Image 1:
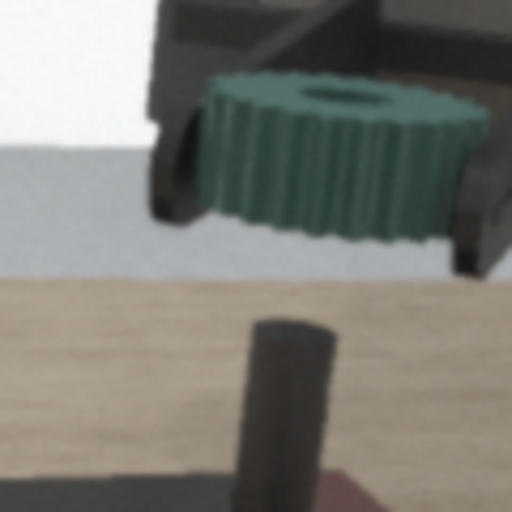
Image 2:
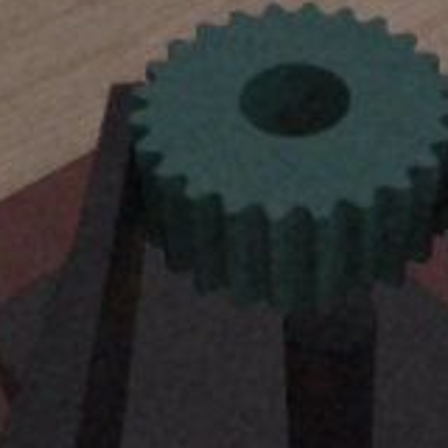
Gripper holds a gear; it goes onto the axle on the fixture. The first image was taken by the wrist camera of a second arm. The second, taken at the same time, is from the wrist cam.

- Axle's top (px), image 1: (294, 331)
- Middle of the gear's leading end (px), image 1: (331, 209)
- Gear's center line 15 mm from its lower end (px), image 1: (344, 112)
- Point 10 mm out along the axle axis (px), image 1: (302, 270)
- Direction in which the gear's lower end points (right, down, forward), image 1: [-0.08, 0.96, 0.27]
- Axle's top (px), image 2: (330, 319)
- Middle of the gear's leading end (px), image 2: (297, 194)
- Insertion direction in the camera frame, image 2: [-0.01, 0.79, 0.61]
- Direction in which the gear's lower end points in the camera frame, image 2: [-0.01, 0.79, 0.61]
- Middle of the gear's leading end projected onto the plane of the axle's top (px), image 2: (299, 295)
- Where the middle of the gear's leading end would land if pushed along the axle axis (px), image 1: (314, 343)
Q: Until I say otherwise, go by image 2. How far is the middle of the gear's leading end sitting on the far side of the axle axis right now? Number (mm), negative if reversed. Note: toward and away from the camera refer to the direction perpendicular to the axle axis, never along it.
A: +4.4
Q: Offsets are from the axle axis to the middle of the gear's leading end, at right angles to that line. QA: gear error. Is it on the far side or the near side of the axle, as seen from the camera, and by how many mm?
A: Far side, 4.4 mm
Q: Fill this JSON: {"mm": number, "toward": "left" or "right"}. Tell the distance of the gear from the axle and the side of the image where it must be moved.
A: {"mm": 4.5, "toward": "right"}
